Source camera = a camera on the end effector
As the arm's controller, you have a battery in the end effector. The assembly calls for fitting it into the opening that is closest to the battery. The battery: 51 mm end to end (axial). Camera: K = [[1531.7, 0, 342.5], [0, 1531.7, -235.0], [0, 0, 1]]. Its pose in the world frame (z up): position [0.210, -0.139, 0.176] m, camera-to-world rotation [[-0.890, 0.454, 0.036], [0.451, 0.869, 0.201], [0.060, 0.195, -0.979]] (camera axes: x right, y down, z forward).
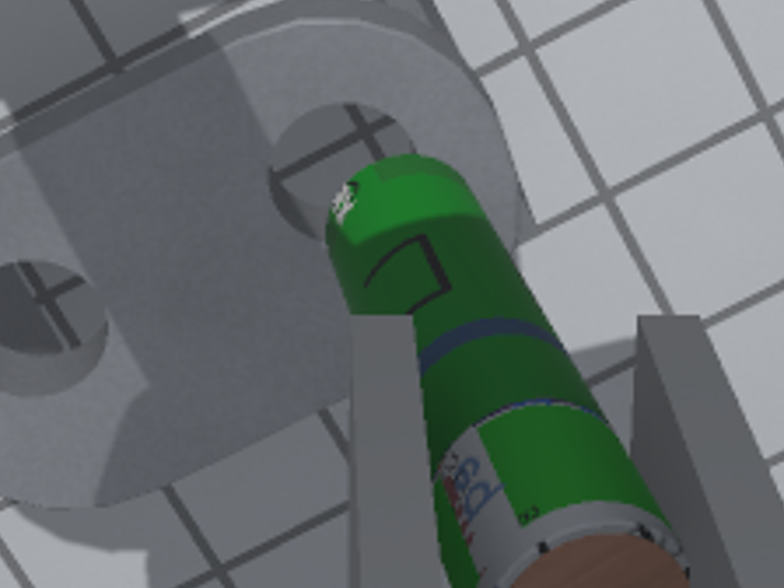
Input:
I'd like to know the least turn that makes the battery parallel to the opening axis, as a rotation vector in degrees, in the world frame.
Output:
[4, 7, 0]
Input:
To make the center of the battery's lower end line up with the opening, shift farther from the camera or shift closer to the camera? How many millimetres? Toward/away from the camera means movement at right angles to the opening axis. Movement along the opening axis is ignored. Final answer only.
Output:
farther, 1 mm
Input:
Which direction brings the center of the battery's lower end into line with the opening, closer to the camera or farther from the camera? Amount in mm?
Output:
farther, 1 mm
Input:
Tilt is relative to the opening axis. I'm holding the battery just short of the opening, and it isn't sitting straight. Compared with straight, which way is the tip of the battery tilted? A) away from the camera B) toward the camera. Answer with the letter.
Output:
B
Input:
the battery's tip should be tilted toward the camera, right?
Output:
no
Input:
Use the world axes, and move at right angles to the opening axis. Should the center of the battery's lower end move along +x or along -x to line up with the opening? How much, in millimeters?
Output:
+x, 5 mm
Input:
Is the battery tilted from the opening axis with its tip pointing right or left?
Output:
left
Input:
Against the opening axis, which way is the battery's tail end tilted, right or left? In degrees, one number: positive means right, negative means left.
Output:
7.7
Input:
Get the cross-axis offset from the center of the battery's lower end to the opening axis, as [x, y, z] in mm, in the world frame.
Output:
[4.8, -0.1, 0.0]
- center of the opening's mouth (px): x=343, y=174
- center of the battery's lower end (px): x=401, y=225
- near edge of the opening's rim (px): x=332, y=103
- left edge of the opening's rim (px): x=268, y=187
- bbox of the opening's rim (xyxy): [268, 103, 419, 243]
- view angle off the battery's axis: 31.2°
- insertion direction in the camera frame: [-0.06, -0.20, 0.98]
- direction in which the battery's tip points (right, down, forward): [-0.20, -0.20, 0.96]
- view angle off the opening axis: 26.4°
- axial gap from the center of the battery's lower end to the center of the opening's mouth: 15 mm
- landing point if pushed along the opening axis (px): x=387, y=153
